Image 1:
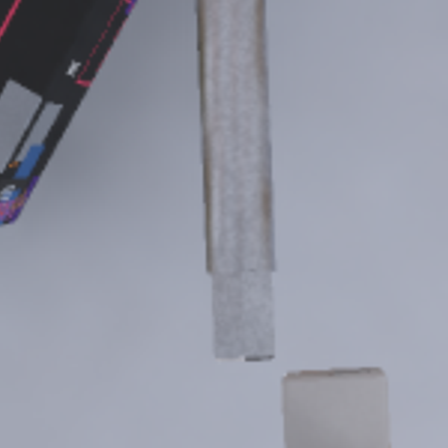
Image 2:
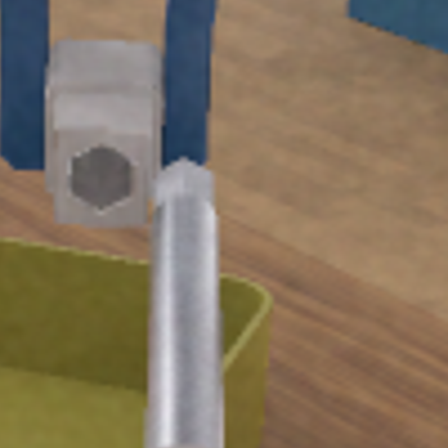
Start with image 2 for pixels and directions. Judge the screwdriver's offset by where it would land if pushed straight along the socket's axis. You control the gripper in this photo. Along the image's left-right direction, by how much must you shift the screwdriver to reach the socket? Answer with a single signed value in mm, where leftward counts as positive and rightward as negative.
+10 mm
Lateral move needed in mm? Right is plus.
-10 mm
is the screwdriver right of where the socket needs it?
yes
